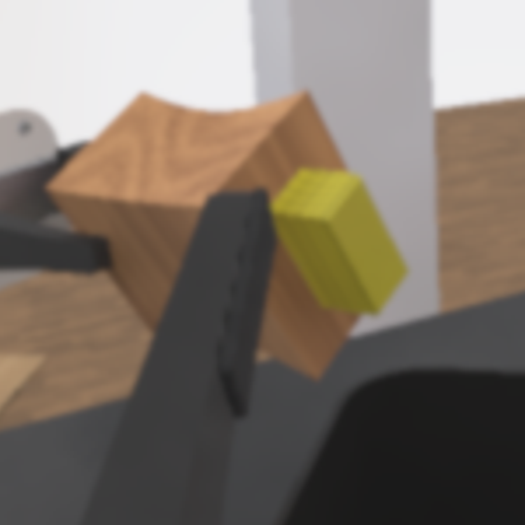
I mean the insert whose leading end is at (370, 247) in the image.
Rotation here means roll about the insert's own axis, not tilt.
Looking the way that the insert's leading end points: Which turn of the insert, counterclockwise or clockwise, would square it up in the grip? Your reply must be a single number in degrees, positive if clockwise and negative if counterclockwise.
-27

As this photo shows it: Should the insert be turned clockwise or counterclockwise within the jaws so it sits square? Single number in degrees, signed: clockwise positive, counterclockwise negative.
27
